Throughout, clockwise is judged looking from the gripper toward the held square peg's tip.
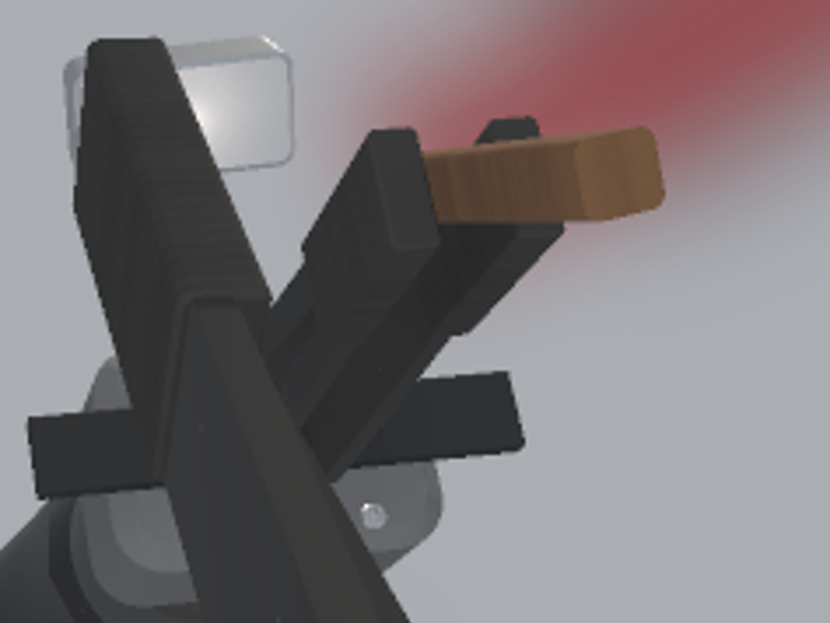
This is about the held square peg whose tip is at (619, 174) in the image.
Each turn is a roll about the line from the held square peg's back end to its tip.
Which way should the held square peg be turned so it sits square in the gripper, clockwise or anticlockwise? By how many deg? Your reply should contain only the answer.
anticlockwise, 8°
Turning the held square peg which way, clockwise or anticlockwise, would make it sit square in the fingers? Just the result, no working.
anticlockwise
